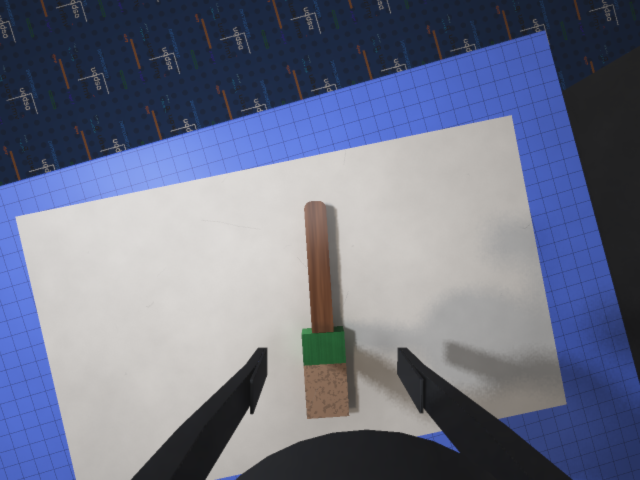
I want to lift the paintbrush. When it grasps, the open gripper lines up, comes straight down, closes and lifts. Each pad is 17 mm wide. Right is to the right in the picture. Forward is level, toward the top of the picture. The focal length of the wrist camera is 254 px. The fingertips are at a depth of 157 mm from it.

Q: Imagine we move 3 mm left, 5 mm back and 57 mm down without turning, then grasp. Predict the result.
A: It's held firmly, and lifts cleanly.

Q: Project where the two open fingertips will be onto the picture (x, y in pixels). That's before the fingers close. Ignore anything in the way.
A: (277, 333) and (372, 333)
